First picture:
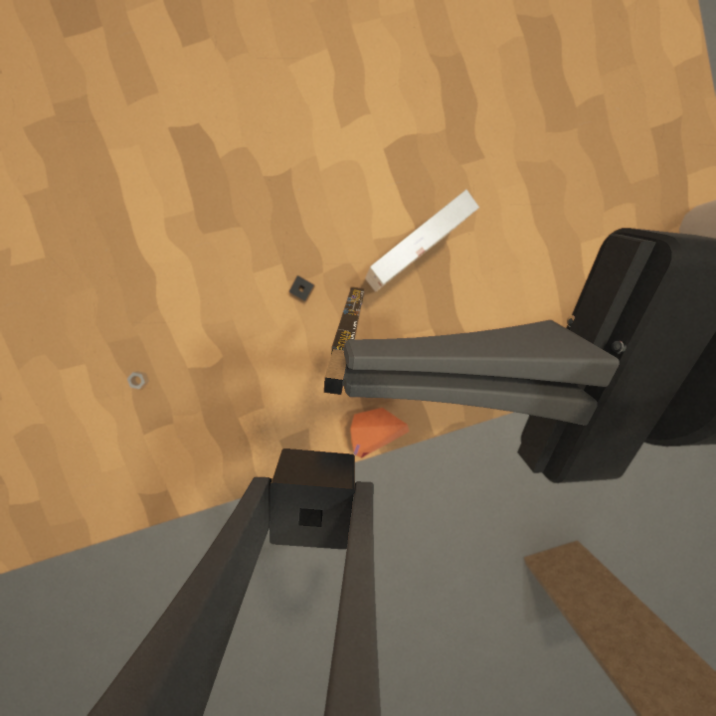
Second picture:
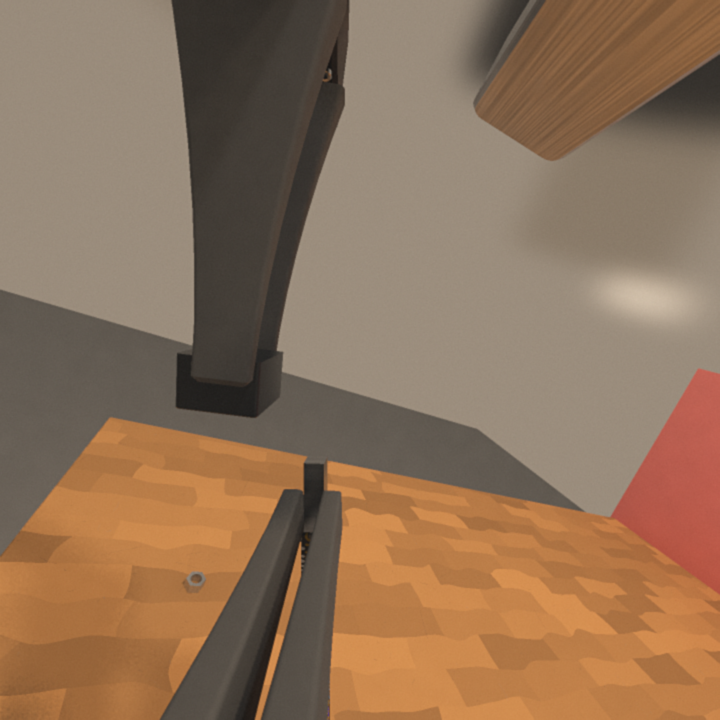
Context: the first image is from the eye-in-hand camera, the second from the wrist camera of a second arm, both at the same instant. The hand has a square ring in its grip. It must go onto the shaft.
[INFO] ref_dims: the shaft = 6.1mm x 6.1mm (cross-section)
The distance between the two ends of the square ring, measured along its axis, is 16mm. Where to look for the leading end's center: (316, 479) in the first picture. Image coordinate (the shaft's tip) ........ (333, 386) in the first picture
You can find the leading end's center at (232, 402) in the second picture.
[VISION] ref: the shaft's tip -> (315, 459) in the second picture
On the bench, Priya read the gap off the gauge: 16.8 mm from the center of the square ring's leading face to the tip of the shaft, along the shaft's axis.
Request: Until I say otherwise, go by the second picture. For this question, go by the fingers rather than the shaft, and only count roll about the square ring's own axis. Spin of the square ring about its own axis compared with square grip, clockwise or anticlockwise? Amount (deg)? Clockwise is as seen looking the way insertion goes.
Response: 6° clockwise
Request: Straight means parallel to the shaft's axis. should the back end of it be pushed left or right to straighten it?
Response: left
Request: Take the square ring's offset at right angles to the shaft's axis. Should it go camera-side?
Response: Yes.
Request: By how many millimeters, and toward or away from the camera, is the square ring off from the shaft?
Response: 9.1 mm away from the camera.
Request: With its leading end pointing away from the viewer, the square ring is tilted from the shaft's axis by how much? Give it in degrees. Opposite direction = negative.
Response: +5
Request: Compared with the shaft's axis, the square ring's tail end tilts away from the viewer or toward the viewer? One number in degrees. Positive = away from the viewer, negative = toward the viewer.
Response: -5
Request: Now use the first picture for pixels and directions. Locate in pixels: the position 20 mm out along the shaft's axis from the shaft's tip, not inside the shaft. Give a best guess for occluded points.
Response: (323, 423)
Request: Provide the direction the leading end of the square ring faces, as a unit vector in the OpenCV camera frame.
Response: [0.00, -0.38, 0.93]
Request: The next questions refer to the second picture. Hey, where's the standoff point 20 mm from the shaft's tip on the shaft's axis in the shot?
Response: (315, 394)
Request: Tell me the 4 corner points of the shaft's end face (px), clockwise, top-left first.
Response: (307, 455), (327, 456), (324, 463), (303, 463)
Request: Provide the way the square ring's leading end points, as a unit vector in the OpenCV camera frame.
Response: [-0.11, 0.98, 0.16]
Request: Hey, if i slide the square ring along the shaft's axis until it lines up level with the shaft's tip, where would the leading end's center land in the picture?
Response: (233, 455)
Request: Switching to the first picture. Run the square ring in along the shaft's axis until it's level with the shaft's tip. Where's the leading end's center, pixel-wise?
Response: (324, 444)
